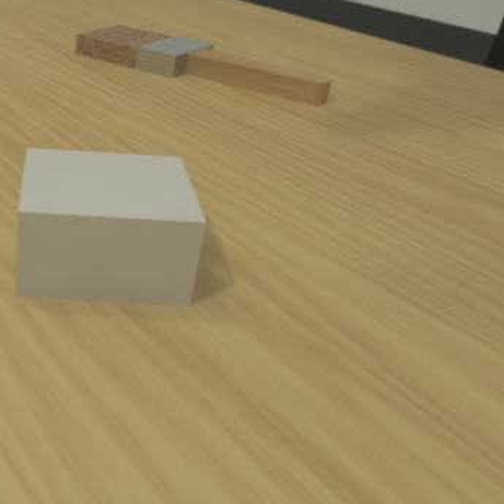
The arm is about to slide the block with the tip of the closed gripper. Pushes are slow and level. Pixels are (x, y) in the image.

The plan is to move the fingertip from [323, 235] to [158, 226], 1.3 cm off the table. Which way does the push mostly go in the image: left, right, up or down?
left

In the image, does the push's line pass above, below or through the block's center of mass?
Through it

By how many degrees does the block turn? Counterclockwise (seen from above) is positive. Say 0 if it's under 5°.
0
